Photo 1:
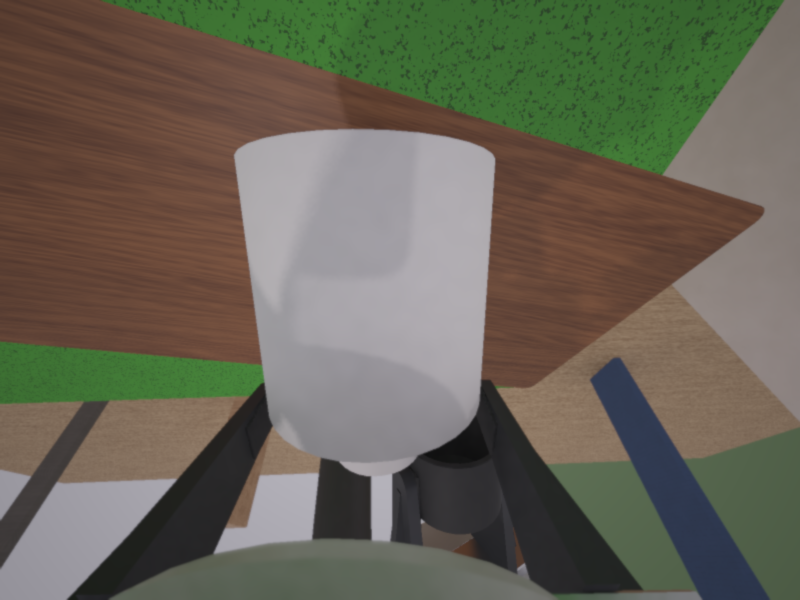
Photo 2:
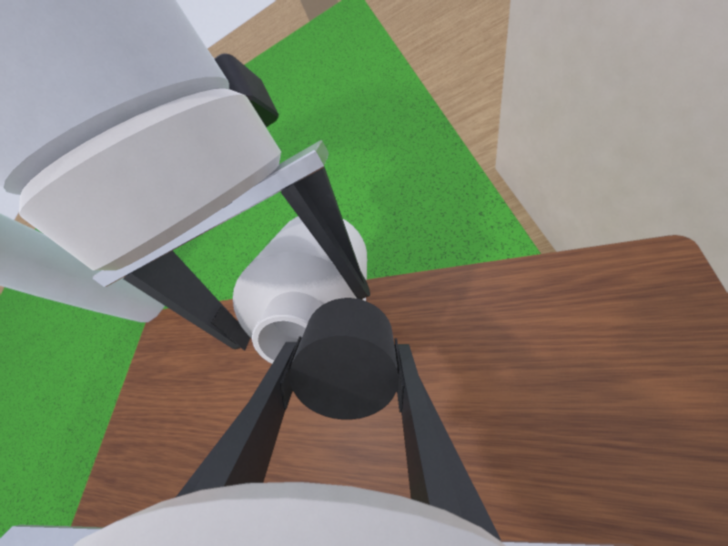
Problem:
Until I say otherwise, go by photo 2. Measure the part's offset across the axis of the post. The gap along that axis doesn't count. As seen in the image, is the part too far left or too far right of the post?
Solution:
Too far right

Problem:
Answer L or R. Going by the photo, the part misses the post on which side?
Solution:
R

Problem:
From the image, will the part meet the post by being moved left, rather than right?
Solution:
Yes

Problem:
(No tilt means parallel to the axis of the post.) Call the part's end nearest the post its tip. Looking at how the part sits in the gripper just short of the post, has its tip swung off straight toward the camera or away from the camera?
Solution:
Its tip has swung 5° away from the camera.

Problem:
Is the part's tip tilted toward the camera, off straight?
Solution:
No.

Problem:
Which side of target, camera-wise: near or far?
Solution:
Near.

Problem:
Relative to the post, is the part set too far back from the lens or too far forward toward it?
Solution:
Too far forward toward the lens, 15.1 mm.
